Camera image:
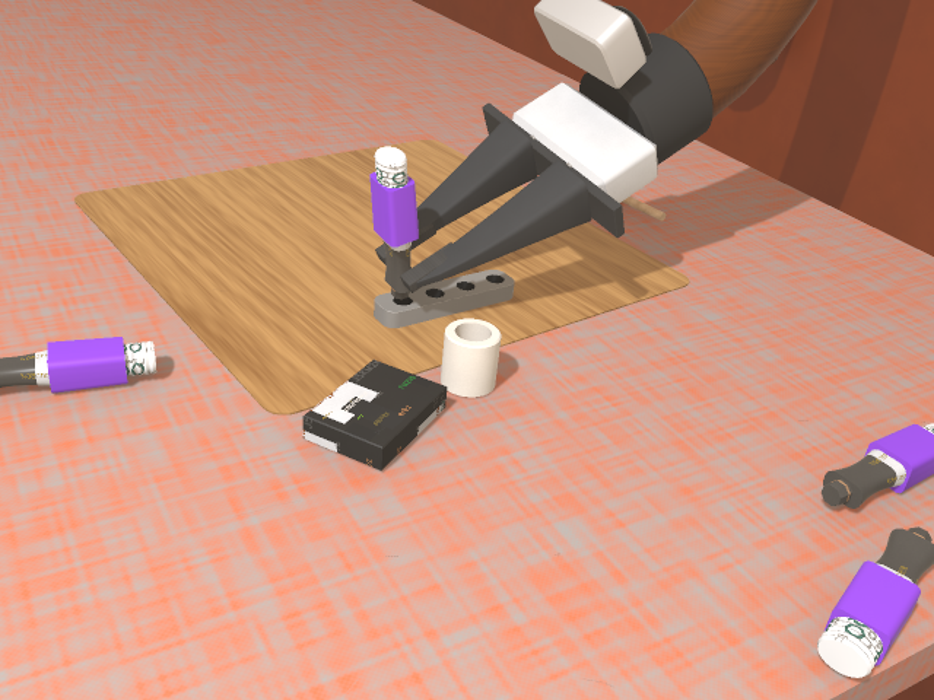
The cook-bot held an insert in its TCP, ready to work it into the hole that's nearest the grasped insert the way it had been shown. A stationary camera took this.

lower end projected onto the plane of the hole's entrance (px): (400, 299)
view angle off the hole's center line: 61.3°
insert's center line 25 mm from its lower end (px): (398, 259)
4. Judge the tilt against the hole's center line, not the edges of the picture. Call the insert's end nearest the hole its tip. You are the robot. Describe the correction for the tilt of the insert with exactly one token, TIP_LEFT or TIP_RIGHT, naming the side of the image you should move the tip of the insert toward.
TIP_LEFT
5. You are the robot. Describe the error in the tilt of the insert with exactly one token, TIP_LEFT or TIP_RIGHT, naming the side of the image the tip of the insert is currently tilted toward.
TIP_RIGHT
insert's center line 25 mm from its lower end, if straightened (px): (403, 255)
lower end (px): (400, 294)
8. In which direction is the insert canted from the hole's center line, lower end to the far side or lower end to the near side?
far side
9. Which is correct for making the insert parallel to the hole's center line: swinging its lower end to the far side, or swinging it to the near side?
near side
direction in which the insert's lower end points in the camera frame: [0.01, 0.75, 0.66]
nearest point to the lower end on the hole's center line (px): (403, 295)
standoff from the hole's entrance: 3 mm
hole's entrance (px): (402, 300)
